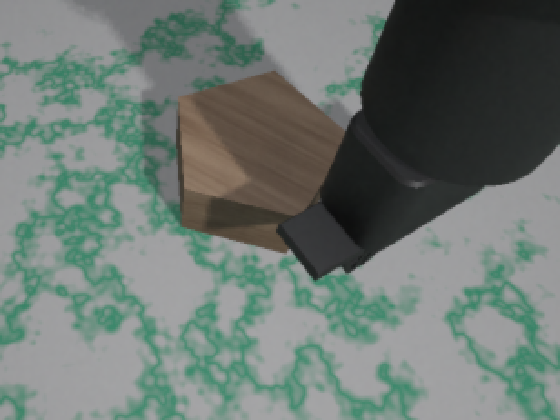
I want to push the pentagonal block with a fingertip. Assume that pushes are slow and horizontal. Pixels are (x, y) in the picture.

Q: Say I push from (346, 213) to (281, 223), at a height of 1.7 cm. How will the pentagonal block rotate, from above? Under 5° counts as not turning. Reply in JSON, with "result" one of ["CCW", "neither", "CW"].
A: {"result": "CW"}
